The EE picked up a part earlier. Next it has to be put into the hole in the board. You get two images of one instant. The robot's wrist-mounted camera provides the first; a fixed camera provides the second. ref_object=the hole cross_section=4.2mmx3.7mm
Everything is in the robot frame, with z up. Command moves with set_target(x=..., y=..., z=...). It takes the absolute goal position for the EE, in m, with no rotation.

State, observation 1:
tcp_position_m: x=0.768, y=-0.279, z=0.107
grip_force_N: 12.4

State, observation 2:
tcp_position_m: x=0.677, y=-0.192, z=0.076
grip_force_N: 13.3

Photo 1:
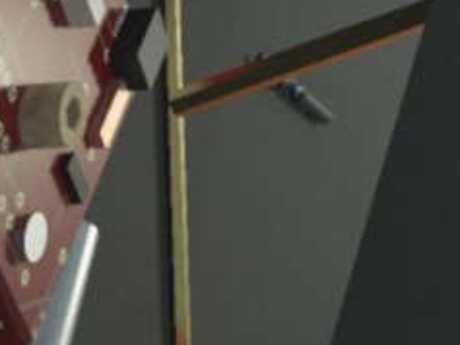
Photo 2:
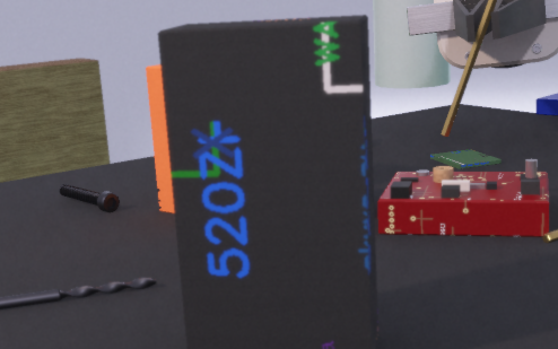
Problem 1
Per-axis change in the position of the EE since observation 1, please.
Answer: x=-0.091, y=0.087, z=-0.031
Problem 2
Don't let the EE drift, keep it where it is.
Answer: set_target(x=0.677, y=-0.192, z=0.076)
